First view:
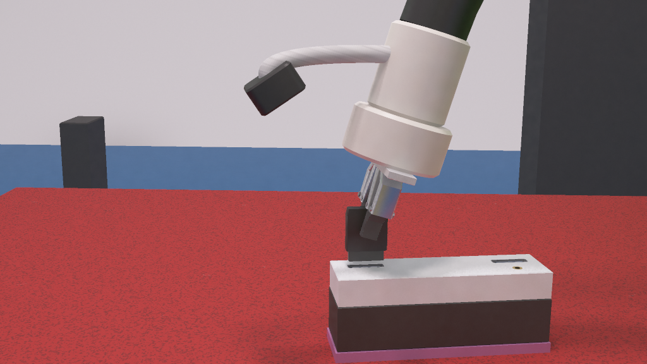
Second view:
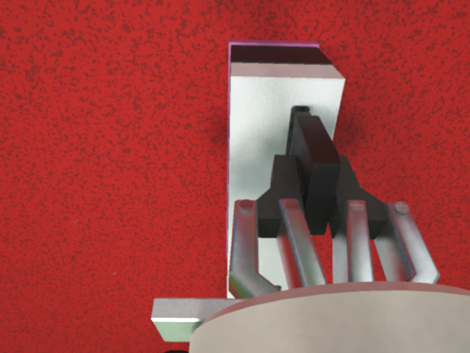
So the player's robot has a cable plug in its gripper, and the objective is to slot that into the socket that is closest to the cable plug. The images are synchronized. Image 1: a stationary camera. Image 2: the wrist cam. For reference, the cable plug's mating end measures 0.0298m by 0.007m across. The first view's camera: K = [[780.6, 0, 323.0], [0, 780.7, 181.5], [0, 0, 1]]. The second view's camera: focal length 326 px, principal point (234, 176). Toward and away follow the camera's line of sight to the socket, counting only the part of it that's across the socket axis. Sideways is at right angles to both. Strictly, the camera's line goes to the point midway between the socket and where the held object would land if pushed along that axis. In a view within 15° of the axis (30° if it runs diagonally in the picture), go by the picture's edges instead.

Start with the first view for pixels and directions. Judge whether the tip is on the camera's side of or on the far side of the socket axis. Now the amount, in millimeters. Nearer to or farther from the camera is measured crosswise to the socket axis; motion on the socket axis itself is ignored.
0 mm
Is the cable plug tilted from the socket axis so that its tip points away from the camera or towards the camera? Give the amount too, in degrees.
0 degrees
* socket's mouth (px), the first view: (365, 265)
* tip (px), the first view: (365, 259)
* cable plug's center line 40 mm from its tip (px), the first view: (366, 213)
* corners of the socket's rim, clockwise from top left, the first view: (347, 265), (382, 263), (384, 266), (348, 267)
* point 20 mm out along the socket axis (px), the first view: (366, 242)
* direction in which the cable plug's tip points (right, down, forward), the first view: [-0.01, 0.98, 0.22]
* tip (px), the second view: (298, 141)
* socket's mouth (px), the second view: (296, 136)
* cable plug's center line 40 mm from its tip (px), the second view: (316, 193)
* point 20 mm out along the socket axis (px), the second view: (304, 158)
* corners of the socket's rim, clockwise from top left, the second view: (292, 106), (309, 106), (300, 164), (285, 163)
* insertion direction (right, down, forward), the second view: [0.00, -0.55, 0.83]
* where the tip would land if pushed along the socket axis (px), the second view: (296, 136)
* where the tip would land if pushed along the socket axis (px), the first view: (365, 265)
